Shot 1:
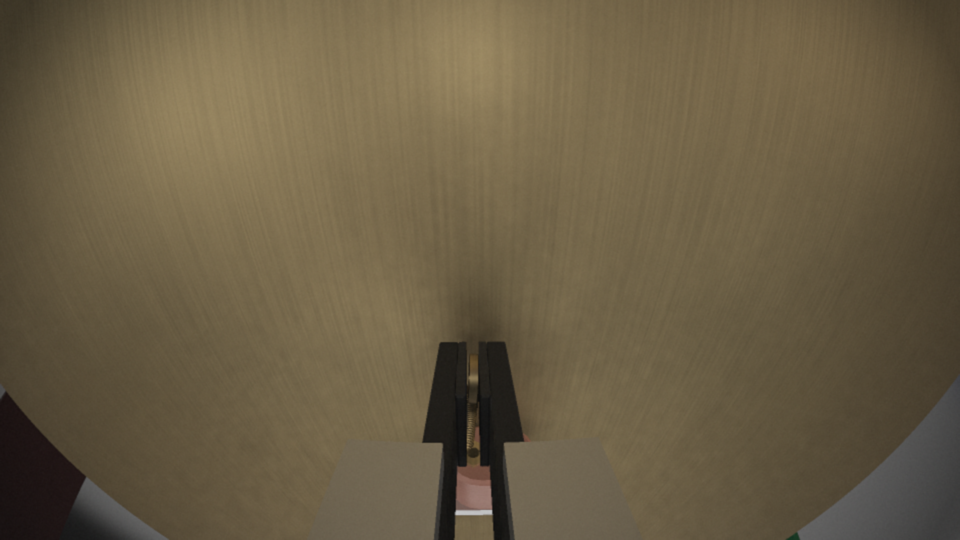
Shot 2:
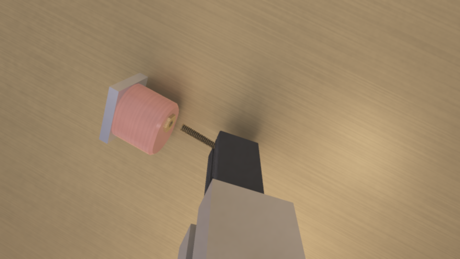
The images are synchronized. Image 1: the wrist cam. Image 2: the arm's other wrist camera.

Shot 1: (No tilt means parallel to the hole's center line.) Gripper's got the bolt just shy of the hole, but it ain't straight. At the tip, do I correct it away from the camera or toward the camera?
Away
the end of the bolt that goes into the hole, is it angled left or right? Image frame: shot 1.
left
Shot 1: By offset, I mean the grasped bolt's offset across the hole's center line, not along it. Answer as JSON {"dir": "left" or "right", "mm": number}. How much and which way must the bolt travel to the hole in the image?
{"dir": "right", "mm": 1.7}
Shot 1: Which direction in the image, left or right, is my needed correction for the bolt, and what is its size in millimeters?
Right, 1.7 mm
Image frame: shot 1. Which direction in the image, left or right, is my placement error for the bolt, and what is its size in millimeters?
Left, 1.7 mm
